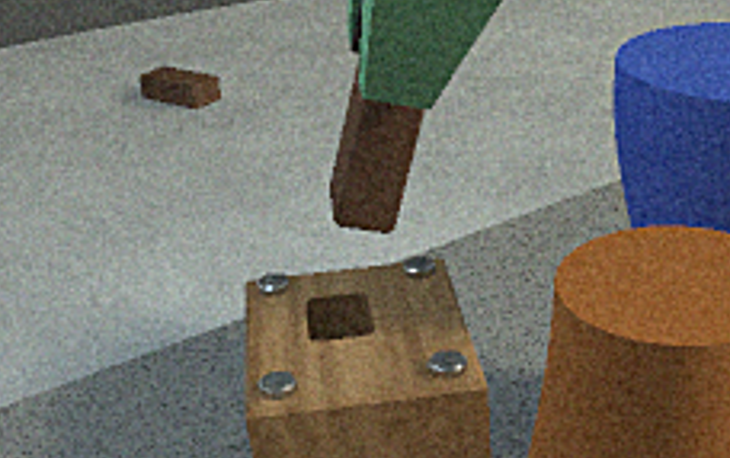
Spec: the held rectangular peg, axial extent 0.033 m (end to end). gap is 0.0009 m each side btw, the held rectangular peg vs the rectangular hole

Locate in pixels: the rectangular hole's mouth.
[338, 316]

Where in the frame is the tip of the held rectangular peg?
[359, 213]

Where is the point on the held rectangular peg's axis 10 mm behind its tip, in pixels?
[373, 155]

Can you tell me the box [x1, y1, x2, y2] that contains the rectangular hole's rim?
[304, 291, 375, 342]

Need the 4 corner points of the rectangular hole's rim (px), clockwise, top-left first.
[304, 299], [367, 291], [375, 334], [308, 342]

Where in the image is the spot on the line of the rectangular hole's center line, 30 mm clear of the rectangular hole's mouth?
[321, 156]

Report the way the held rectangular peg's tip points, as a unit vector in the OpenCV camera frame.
[-0.25, 0.87, 0.43]

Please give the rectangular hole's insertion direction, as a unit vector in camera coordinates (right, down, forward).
[0.04, 0.89, 0.45]

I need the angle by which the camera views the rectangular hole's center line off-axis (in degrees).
60.3

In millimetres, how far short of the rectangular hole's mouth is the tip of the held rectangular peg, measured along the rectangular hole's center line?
24.0 mm

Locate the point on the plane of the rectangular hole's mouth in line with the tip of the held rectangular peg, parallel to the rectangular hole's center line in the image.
[372, 344]

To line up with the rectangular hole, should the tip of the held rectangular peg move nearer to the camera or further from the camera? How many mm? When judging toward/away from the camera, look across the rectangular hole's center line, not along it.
10.6 mm further

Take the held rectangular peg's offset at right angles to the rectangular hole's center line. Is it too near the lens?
Yes

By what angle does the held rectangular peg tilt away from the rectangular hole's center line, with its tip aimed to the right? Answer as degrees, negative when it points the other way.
-16.8

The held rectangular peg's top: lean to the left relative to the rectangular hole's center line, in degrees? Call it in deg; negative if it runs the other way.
-16.8

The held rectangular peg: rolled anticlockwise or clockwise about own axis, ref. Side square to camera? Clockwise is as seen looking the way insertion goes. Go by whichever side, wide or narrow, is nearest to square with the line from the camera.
Anticlockwise
